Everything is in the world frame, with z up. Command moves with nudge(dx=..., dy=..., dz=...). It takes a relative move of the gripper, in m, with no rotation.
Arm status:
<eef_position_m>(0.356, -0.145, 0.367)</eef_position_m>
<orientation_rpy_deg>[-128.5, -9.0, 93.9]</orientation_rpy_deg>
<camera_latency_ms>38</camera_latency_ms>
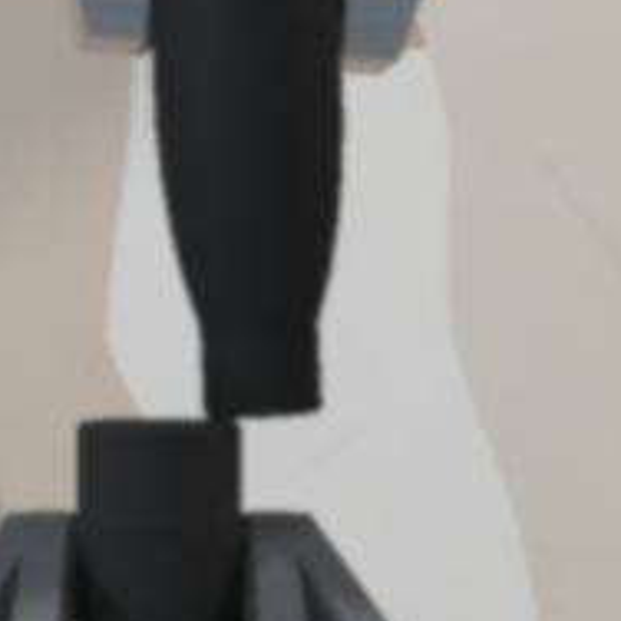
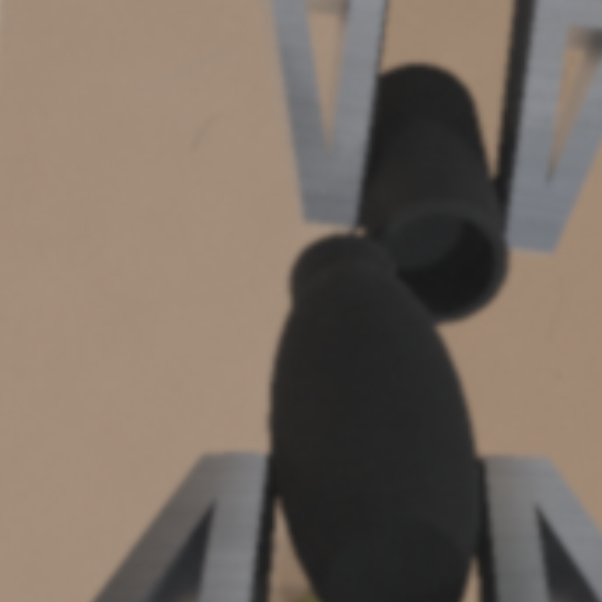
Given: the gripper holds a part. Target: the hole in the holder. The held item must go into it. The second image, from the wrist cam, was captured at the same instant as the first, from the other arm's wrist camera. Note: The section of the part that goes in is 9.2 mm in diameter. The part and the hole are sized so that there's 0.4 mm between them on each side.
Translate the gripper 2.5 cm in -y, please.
nudge(dx=0.000, dy=-0.025, dz=0.000)
